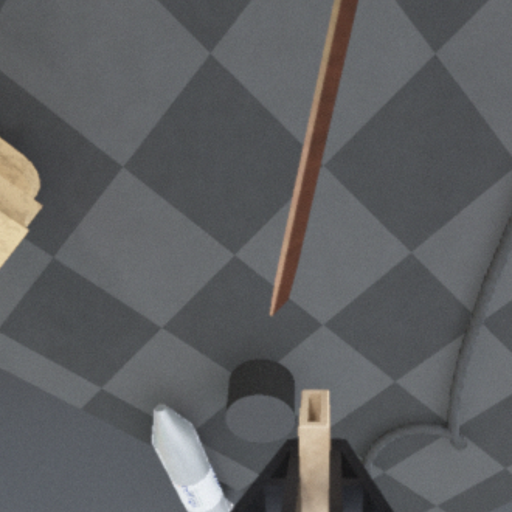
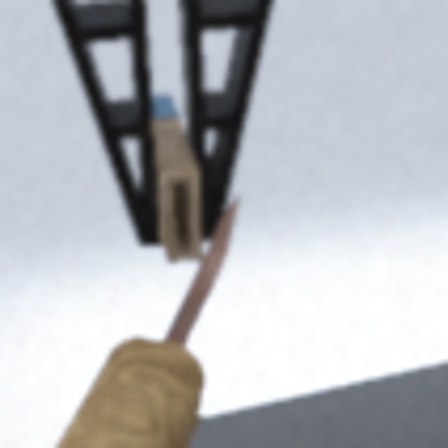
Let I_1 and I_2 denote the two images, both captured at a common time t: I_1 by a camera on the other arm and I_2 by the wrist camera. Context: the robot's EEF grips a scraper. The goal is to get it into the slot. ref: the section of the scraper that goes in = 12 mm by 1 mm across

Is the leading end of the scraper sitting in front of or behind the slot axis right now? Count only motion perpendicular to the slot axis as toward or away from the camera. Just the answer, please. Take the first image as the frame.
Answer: in front

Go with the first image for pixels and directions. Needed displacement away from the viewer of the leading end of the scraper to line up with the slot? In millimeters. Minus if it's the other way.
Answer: 6.0

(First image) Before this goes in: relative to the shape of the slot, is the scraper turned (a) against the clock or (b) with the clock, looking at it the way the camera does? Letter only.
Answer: b

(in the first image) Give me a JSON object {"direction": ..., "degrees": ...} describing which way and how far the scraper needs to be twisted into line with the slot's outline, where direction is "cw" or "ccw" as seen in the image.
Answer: {"direction": "ccw", "degrees": 14}

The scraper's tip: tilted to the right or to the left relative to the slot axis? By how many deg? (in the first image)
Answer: 14 deg left

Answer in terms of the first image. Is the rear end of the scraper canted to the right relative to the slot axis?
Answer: yes
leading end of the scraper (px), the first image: x=279, y=307
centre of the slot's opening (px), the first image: x=314, y=407
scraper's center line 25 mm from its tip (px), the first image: x=305, y=186
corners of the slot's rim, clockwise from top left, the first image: x=309, y=393, x=321, y=393, x=320, y=422, x=307, y=422
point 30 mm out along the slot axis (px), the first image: x=312, y=289
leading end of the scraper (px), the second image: x=232, y=225
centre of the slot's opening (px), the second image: x=182, y=218
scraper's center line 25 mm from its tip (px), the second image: x=209, y=272
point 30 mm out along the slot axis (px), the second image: x=196, y=267
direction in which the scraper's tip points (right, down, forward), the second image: [0.23, -0.44, 0.87]
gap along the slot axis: 28.2 mm
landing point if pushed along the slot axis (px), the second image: x=216, y=182
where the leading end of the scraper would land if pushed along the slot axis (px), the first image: x=285, y=420
